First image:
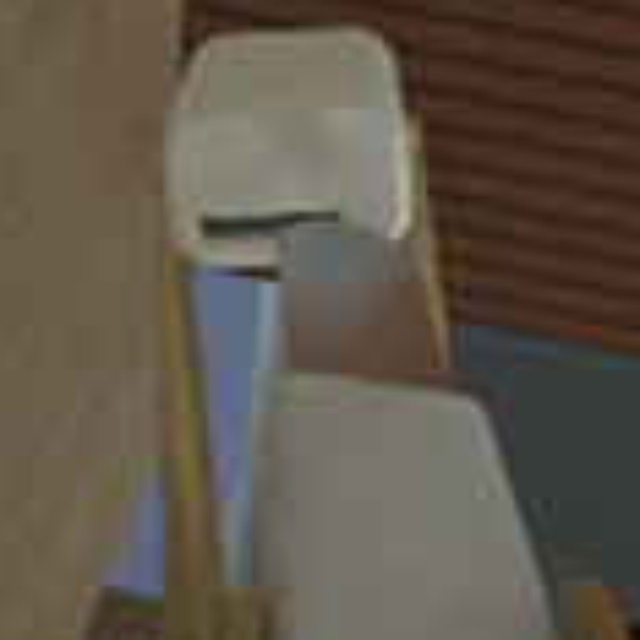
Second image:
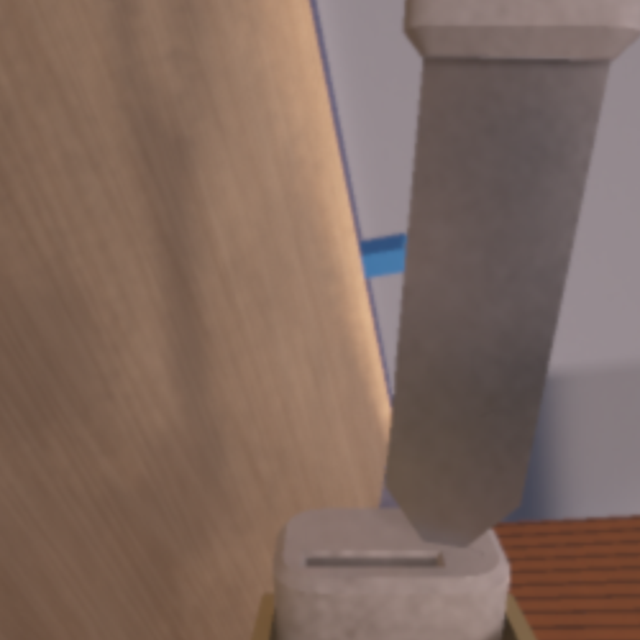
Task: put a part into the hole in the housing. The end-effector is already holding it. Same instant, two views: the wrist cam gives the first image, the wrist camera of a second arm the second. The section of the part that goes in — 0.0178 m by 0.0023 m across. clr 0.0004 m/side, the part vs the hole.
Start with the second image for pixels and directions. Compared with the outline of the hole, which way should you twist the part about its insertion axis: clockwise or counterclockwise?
Twist it counterclockwise.
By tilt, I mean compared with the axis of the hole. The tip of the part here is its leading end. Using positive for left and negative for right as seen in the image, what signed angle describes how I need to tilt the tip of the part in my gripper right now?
-3°
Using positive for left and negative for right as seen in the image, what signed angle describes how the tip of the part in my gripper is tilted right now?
3°
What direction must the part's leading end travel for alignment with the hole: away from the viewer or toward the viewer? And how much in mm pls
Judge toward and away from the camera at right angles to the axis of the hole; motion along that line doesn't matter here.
Toward, 2 mm
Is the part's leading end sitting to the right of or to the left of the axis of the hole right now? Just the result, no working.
Right
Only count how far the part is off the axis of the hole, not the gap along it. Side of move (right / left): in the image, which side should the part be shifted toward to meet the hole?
Left
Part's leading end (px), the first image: [341, 224]
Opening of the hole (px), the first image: [268, 226]
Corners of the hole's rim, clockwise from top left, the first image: [199, 218], [335, 211], [337, 233], [201, 240]
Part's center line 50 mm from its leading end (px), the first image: [369, 392]
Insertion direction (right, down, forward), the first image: [-0.01, -0.45, 0.89]
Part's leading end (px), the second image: [444, 542]
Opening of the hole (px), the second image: [371, 558]
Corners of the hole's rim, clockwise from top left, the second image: [305, 553], [436, 552], [440, 564], [304, 564]
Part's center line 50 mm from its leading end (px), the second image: [505, 125]
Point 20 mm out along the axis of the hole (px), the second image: [375, 422]
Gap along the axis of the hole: 2 mm
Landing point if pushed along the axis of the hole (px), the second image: [443, 557]
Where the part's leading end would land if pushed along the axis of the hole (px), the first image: [341, 219]
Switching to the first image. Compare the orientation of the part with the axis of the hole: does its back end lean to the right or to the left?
Right
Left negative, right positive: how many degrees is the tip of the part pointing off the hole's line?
-3°
